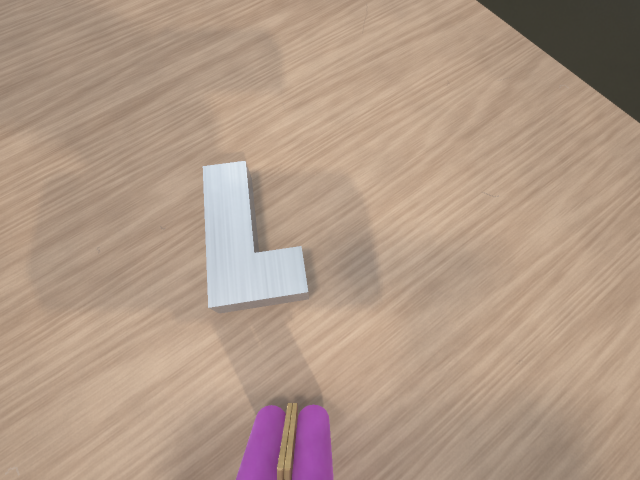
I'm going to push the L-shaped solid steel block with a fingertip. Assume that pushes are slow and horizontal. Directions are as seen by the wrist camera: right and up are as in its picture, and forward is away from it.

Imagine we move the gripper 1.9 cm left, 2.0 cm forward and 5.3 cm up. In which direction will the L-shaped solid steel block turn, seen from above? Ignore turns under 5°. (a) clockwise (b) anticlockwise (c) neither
c

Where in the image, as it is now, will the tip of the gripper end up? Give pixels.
(256, 283)

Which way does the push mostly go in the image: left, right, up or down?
up

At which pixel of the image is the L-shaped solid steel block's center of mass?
(244, 244)
